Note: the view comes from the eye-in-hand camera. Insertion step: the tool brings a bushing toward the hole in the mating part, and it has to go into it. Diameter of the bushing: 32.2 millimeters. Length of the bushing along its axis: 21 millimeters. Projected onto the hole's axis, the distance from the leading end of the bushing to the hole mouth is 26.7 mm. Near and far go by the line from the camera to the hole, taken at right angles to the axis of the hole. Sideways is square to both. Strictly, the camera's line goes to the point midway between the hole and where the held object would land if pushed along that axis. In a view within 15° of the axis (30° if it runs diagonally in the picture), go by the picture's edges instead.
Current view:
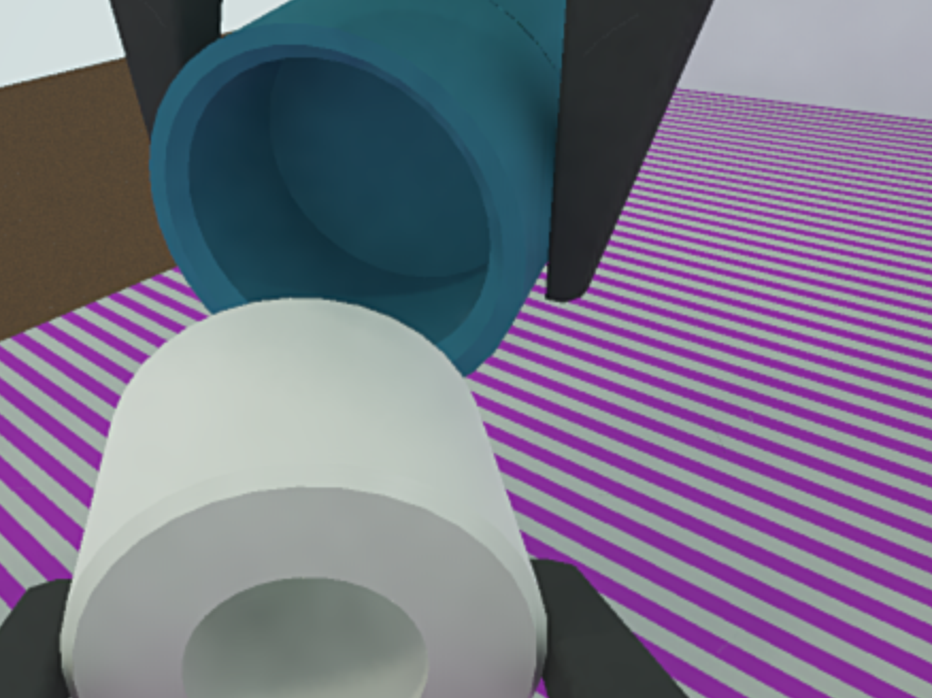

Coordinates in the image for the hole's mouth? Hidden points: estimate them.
(319, 225)

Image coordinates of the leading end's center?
(296, 462)

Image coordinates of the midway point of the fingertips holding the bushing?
(301, 585)

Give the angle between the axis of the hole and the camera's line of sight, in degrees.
40 degrees

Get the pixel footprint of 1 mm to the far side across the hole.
7.0

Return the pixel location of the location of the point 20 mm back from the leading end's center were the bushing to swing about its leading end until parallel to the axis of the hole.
(158, 650)

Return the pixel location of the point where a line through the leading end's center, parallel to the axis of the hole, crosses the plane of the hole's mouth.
(414, 301)

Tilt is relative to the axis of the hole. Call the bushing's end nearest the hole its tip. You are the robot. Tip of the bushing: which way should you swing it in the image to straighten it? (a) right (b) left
a

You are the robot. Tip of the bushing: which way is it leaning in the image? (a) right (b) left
b

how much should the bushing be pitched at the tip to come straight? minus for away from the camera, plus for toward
+22°

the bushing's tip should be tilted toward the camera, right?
yes
